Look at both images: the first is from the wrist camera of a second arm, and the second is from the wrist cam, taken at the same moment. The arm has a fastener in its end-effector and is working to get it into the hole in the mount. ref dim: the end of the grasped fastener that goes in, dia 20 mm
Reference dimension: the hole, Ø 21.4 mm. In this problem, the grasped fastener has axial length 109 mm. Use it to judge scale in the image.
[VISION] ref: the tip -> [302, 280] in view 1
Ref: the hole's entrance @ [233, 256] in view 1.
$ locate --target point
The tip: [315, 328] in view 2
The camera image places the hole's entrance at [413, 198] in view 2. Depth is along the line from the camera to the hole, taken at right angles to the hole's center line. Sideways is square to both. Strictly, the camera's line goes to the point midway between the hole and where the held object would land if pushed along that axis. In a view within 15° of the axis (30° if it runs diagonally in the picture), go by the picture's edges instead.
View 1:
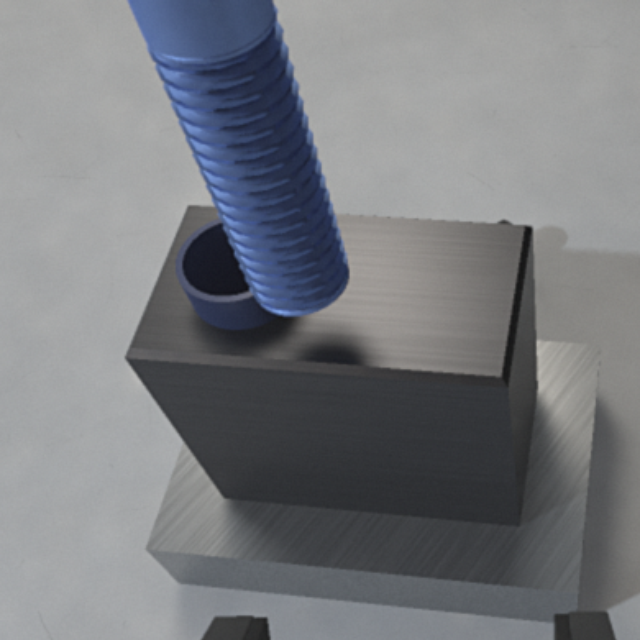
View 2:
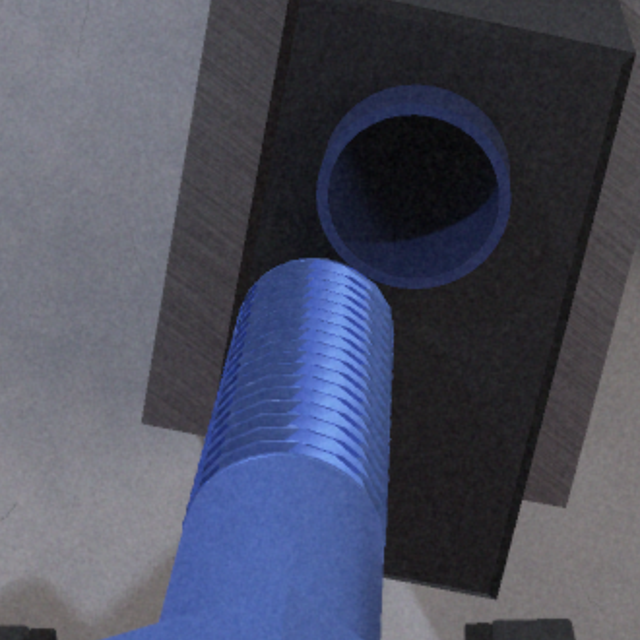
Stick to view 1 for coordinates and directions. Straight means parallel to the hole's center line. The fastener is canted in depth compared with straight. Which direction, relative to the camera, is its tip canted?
Toward the camera

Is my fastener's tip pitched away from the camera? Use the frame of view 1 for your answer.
No.

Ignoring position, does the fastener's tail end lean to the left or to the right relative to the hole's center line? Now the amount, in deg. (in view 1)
Right, 1 degree

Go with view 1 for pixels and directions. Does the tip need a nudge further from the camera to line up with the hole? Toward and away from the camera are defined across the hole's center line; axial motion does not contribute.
Yes

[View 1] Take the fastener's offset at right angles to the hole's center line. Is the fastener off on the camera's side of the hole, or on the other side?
the camera's side

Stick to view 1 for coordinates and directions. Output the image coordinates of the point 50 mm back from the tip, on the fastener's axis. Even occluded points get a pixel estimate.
[220, 52]

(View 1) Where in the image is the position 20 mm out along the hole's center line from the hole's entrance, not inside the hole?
[200, 184]

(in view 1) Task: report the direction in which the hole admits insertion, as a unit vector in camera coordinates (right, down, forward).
[0.05, 0.51, 0.86]

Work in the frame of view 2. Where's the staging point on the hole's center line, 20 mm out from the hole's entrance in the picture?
[406, 252]

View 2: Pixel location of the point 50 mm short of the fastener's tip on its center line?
[287, 518]

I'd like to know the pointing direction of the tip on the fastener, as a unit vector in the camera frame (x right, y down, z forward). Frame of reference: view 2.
[-0.02, -0.35, 0.93]

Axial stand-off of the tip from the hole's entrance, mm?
4.3 mm

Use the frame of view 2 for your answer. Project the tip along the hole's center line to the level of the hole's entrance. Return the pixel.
[318, 315]

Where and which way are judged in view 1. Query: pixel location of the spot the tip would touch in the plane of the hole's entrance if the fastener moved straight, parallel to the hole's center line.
[307, 294]
